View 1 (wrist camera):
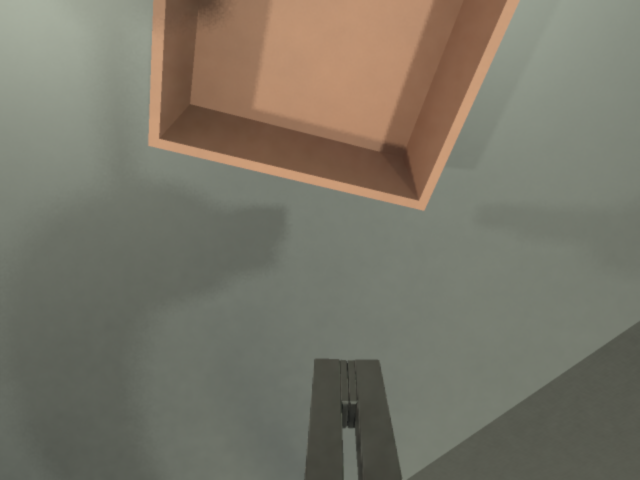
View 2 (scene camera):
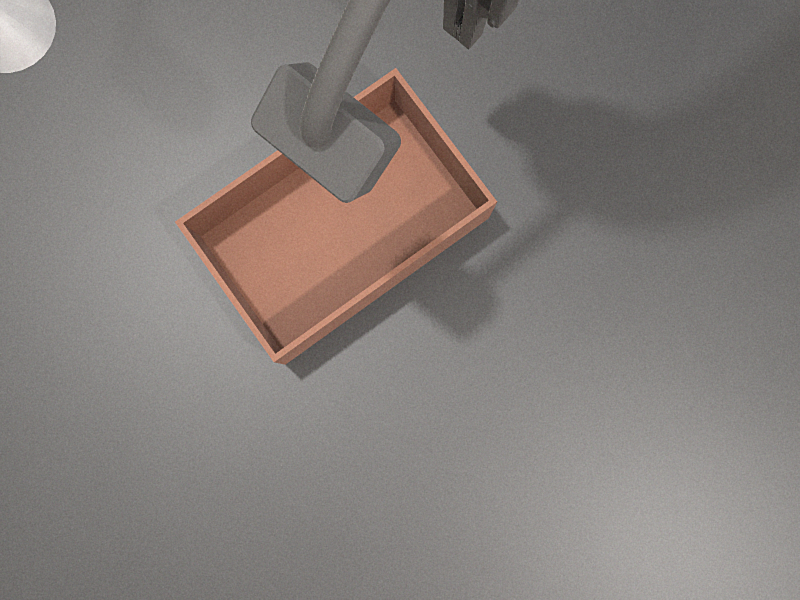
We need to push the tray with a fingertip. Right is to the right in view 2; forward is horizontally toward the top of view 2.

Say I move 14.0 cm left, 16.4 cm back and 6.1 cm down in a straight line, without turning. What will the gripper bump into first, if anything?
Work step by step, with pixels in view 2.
Path of the gripper's tip: [462, 31] to [245, 312]
Height above the table: 12.1 cm to 6.0 cm
Nothing is in the way.
Answer: Nothing
